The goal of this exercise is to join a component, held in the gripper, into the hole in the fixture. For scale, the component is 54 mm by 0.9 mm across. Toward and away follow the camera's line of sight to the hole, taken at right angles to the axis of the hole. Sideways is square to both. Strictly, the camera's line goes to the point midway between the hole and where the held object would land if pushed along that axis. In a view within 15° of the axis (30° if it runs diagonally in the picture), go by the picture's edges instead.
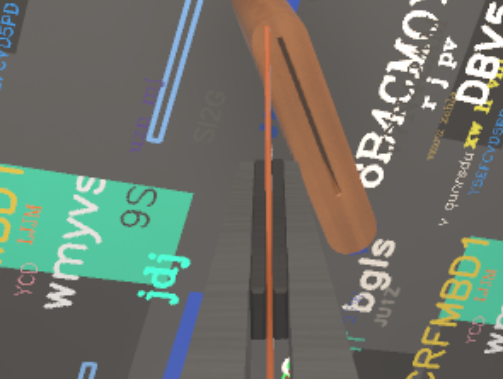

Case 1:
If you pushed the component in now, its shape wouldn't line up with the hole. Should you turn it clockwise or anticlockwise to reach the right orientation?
Turn it anticlockwise.

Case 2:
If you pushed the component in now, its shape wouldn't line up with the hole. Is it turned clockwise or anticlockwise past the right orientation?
It's turned clockwise past it.

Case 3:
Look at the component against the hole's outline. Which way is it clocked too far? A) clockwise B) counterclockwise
A

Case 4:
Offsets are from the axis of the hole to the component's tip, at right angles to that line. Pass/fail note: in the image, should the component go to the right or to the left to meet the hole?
To the right

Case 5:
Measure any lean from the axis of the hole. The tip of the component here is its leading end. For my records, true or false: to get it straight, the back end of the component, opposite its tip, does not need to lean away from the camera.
False

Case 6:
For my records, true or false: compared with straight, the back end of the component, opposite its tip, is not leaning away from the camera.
True

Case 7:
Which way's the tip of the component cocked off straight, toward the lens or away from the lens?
Away
